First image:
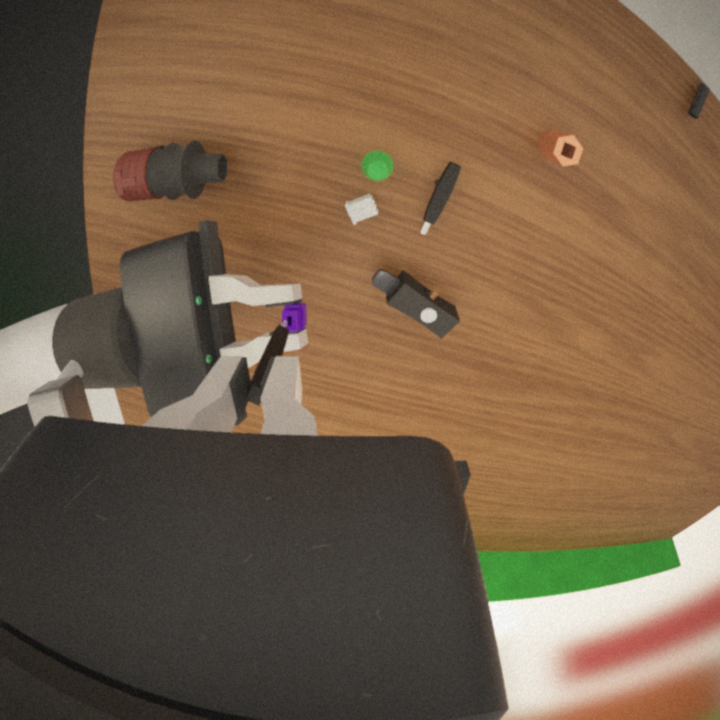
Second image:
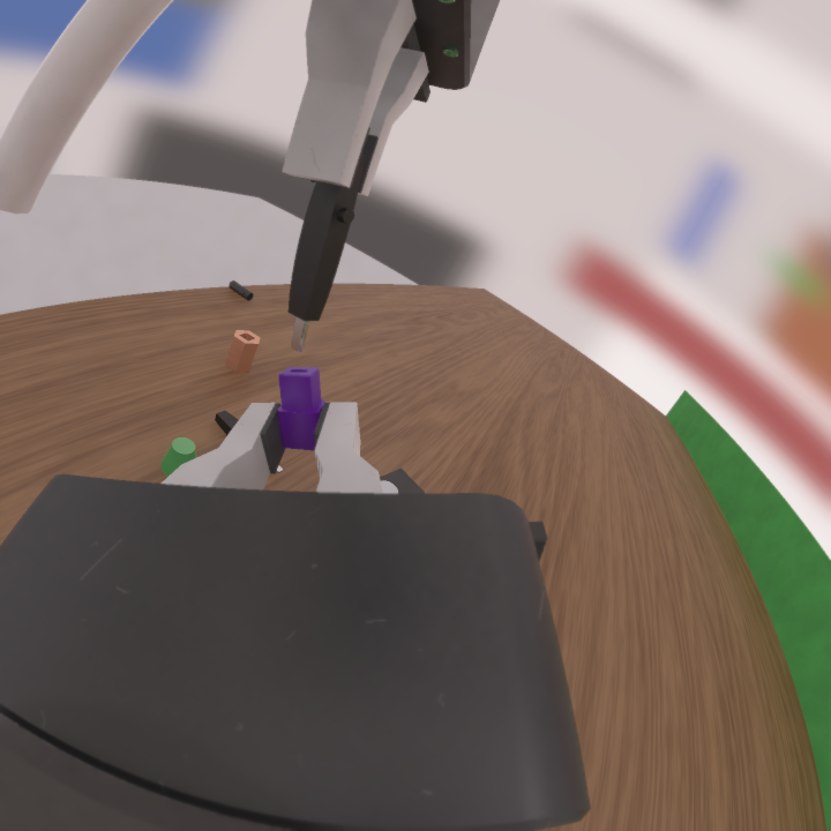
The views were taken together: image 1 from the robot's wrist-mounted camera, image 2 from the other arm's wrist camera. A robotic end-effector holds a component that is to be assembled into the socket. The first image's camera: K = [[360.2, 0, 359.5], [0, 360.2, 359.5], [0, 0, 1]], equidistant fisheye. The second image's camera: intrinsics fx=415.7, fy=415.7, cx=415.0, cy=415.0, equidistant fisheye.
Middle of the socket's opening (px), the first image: (289, 321)
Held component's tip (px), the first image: (284, 323)
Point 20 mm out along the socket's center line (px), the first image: (281, 327)
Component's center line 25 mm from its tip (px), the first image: (274, 348)
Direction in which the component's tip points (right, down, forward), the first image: [-0.01, -0.52, 0.86]
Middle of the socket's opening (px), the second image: (298, 370)
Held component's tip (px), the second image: (296, 349)
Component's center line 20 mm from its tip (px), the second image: (310, 284)
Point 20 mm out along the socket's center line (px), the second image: (294, 305)
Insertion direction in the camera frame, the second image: [-0.02, 0.91, 0.41]
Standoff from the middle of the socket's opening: 0.7 cm
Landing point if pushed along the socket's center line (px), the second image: (298, 372)
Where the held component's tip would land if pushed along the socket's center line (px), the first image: (287, 321)

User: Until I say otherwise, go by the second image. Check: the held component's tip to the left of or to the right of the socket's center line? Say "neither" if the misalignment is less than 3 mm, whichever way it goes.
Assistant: neither

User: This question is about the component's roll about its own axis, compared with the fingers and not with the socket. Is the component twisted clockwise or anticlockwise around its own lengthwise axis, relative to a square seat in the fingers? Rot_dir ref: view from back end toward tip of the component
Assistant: Clockwise

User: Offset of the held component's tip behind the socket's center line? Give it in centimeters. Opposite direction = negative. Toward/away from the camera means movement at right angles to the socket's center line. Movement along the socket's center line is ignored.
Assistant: -0.1

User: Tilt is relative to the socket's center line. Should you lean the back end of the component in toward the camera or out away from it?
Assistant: away

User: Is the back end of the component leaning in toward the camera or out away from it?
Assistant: toward

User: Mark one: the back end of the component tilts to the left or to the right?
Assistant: right

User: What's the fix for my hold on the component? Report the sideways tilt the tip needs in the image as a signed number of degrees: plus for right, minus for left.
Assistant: 15°

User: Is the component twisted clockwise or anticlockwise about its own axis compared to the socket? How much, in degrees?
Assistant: 30° clockwise

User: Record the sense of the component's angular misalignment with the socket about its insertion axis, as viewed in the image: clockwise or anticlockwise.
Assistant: clockwise

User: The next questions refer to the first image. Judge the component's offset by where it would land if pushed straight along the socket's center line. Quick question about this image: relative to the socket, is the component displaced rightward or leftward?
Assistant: It's displaced leftward.

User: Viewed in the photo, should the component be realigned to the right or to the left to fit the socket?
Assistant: Right
